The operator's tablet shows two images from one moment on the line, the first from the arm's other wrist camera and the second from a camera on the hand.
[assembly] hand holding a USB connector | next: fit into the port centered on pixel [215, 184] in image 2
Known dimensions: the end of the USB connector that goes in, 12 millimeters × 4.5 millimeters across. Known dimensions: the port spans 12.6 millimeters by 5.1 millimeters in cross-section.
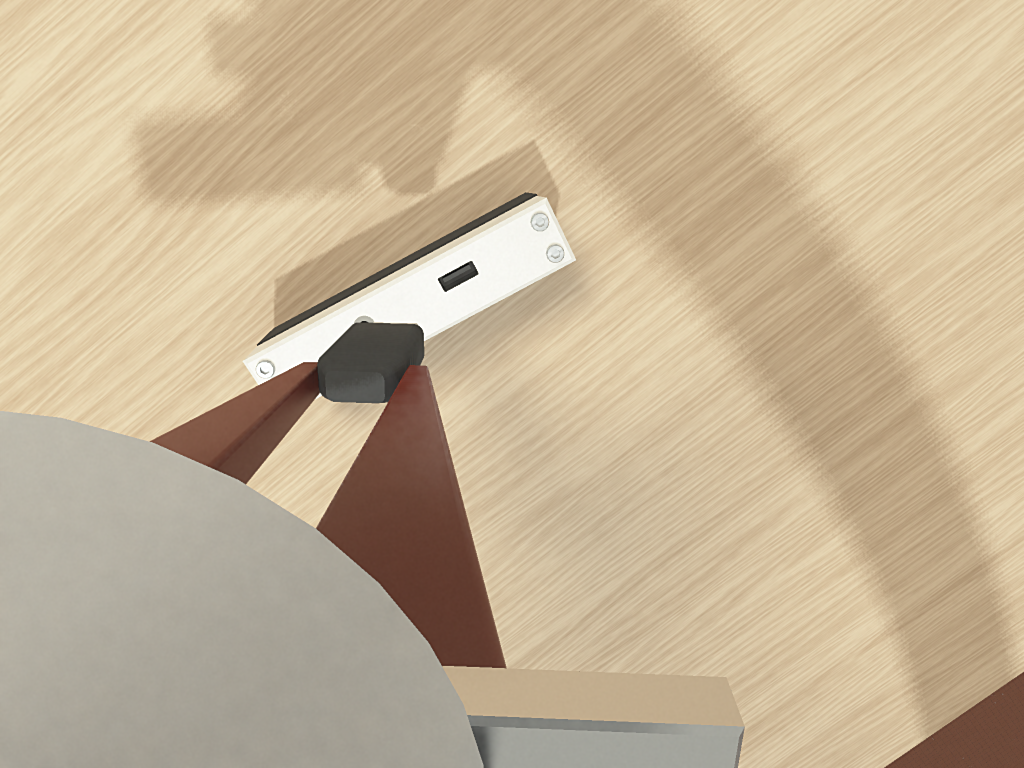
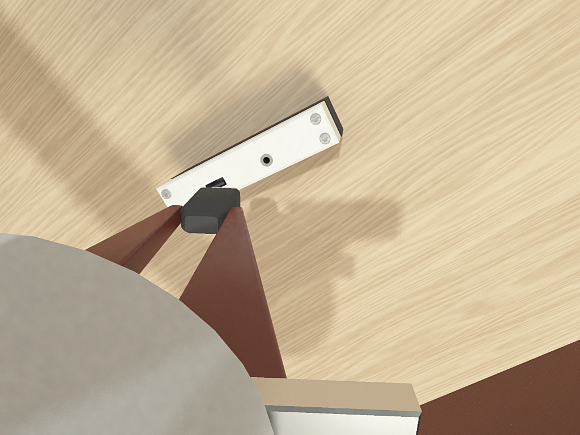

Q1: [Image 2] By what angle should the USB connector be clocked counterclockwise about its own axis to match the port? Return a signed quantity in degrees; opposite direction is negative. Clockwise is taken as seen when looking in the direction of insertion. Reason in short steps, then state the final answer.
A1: Across its leading end, its midline runs from (211,191) to (237,192)
Matched to the port, that would run from (213,197) to (235,186)
So it's rolled about 29° clockwise
So: 29
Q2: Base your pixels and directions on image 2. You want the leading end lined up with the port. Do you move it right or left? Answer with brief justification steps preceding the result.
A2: Leading end at (224,191), port at (215,184)
Gap along the axis ≈ 38.4 mm
Pushed straight in, it lands at (246,171)
Its miss has a component of 31.0 px right
Scale that way ≈ 1.69 px/mm
Offset = 31.0 / 1.69 = 18.3 mm
So: Left
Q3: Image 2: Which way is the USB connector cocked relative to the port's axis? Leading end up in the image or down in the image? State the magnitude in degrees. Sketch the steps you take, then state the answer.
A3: Leading end at (224,191)
30 mm back along its center line: (210,211)
If it were straight, that would be at (200,213)
The difference has a component of 2.8 px up in the image
At about 2.35 px/mm, that's 2.8 / 2.35 = 1.2 mm
Its back end leans asin(1.2 / 30) = 2° that way, so its leading end points down in the image
So: 2 degrees down
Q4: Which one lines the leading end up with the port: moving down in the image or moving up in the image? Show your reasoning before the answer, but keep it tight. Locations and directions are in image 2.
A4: Leading end at (224,191), port at (215,184)
Gap along the axis ≈ 38.4 mm
Pushed straight in, it lands at (246,171)
Its miss has a component of 15.1 px up in the image
Scale that way ≈ 1.7 px/mm
Offset = 15.1 / 1.7 = 8.9 mm
So: Down
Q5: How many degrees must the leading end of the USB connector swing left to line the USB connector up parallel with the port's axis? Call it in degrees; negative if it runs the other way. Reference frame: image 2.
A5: -8
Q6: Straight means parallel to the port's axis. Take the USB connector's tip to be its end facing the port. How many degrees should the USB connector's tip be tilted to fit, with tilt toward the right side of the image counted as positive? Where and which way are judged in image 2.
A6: 8°
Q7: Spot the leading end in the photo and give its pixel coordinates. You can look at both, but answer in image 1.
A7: (396,330)
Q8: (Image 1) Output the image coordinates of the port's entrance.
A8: (458,276)
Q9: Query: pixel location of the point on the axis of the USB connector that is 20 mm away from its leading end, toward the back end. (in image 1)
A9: (380,351)
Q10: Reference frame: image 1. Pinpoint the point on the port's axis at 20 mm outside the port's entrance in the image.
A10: (461,285)
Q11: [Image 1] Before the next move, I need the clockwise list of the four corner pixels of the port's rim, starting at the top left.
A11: (436,278), (471,259), (479,274), (444,292)
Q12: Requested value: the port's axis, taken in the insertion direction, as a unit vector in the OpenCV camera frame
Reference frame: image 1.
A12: [-0.11, -0.28, 0.96]
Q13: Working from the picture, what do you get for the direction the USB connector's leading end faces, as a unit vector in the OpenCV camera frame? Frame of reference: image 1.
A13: [0.03, -0.31, 0.95]
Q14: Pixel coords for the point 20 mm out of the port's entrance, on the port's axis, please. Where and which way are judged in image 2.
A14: (203,195)
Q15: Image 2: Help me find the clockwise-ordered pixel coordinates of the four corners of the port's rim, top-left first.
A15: (204,185), (222,176), (227,184), (209,193)
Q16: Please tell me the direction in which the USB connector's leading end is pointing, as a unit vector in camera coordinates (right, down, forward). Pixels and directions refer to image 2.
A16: [0.03, -0.31, 0.95]
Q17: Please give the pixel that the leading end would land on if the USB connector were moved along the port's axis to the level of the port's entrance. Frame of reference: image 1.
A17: (401,305)
